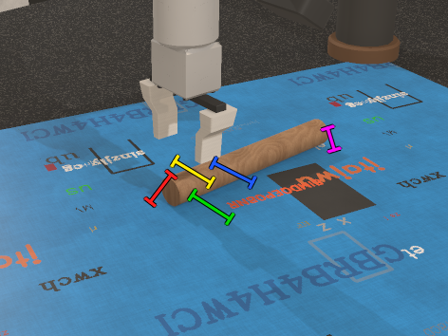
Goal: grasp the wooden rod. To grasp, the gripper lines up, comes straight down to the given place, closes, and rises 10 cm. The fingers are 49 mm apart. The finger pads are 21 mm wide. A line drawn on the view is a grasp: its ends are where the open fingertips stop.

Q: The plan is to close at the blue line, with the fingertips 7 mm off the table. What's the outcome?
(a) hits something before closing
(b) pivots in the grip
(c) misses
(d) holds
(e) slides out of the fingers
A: d
